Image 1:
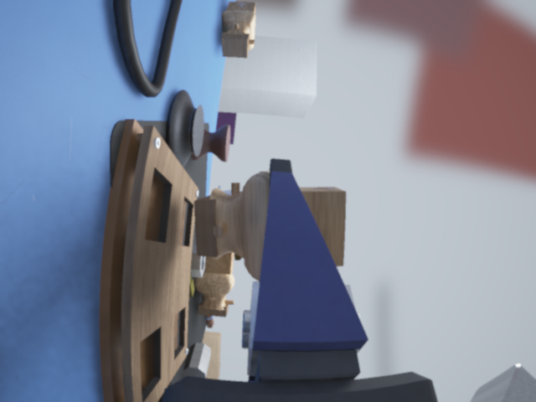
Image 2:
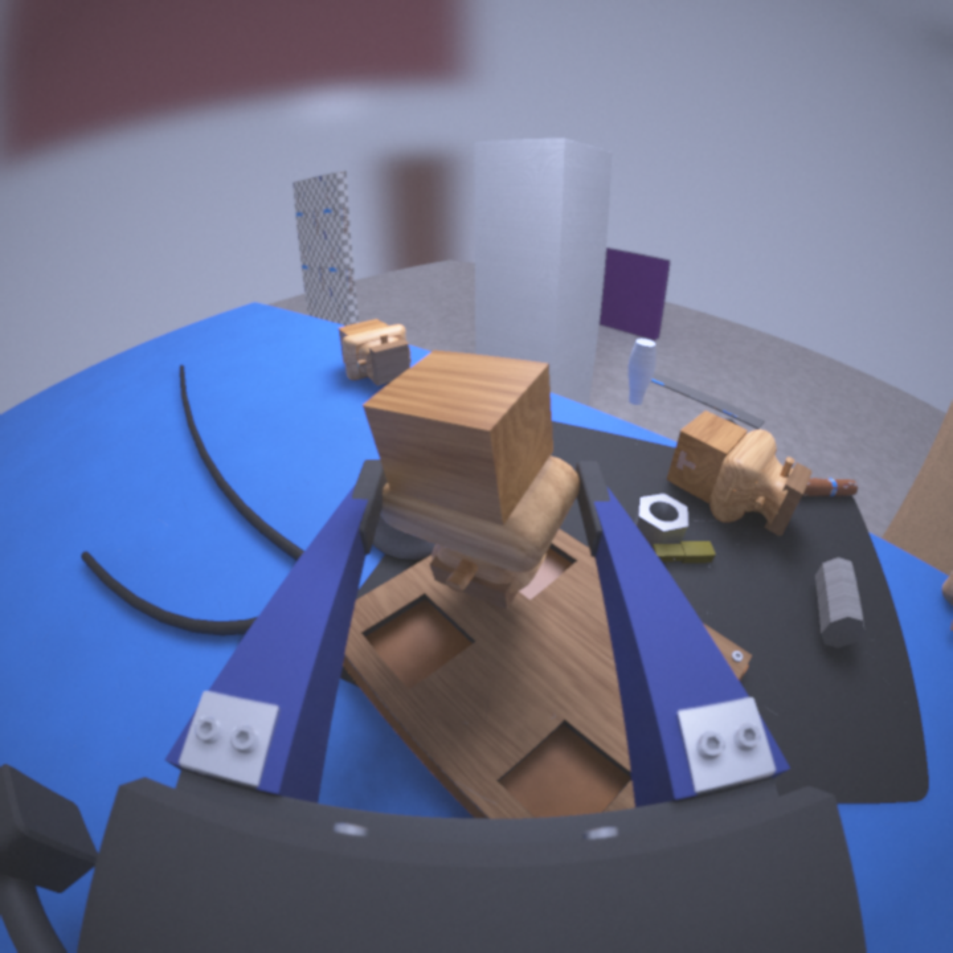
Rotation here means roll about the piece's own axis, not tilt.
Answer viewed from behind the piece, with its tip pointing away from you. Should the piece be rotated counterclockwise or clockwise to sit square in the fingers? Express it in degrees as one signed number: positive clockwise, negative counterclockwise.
-29

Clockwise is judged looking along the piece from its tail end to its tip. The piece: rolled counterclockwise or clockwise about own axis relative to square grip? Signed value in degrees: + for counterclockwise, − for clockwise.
-29

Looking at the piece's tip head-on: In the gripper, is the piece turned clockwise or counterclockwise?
counterclockwise

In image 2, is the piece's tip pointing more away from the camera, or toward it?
away

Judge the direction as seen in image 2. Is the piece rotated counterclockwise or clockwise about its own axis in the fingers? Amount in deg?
29 degrees clockwise
